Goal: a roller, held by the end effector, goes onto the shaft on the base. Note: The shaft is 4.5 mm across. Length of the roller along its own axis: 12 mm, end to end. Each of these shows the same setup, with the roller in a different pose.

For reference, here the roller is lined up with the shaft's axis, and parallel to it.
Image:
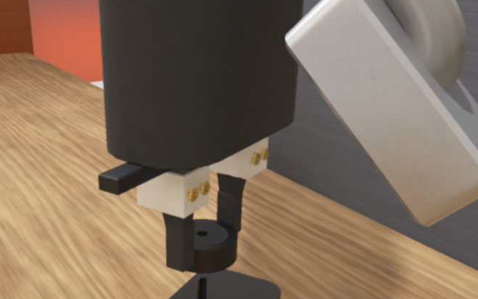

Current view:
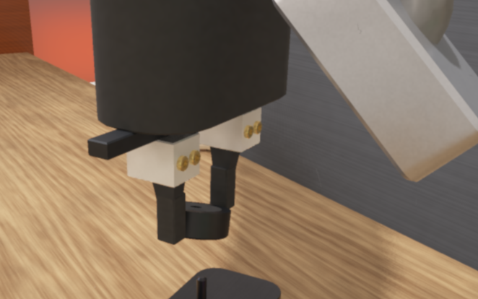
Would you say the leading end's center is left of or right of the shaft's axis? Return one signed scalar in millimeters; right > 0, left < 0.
-4.0
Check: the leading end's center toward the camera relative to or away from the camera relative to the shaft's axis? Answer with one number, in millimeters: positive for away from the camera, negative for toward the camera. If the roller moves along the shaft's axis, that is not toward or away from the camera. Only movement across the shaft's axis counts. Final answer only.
2.6
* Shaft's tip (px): (201, 276)

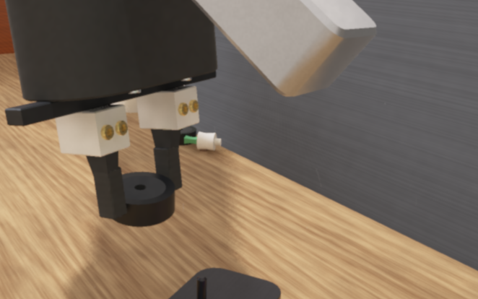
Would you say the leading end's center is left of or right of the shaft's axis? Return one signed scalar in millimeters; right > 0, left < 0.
-27.3
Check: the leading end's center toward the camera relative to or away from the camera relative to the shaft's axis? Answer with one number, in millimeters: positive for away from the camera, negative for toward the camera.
14.4
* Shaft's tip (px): (201, 276)

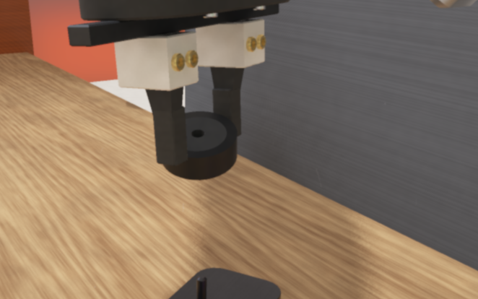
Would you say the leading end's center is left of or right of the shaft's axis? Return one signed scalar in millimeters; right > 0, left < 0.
-1.9
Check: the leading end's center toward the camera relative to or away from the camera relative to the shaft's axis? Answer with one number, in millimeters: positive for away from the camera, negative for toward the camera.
-3.6
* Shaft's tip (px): (201, 276)

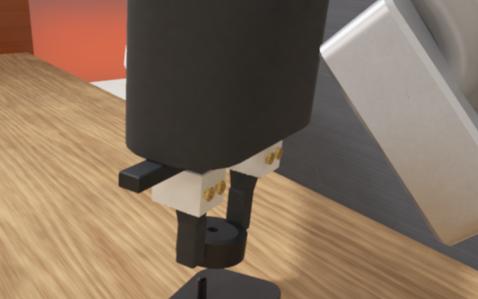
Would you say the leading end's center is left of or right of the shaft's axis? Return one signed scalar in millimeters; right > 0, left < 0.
3.4
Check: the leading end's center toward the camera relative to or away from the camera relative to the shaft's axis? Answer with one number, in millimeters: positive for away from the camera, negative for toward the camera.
1.5
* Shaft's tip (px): (201, 276)

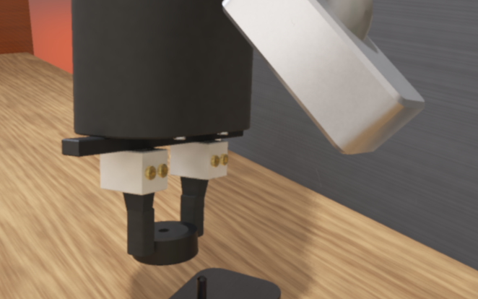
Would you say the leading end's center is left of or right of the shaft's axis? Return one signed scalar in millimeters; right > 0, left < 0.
-16.7
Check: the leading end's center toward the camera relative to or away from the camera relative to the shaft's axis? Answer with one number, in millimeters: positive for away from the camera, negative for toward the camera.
11.6
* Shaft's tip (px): (201, 276)

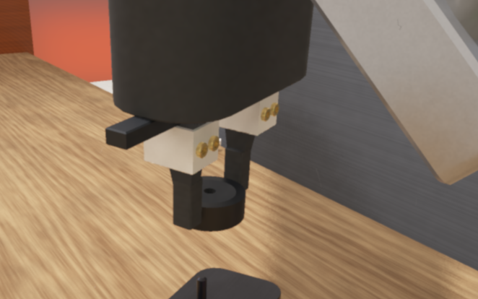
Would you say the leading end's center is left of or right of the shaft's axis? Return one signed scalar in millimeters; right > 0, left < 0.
2.6
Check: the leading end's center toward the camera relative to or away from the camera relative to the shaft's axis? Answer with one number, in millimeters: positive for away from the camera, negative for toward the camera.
3.4
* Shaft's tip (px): (201, 276)

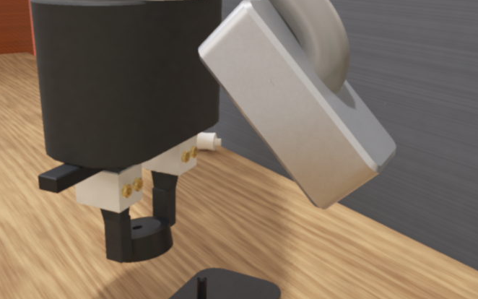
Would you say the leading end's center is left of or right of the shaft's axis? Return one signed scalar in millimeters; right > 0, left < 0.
-27.7
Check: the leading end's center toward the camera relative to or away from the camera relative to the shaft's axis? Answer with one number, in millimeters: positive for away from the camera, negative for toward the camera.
20.5
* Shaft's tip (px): (201, 276)
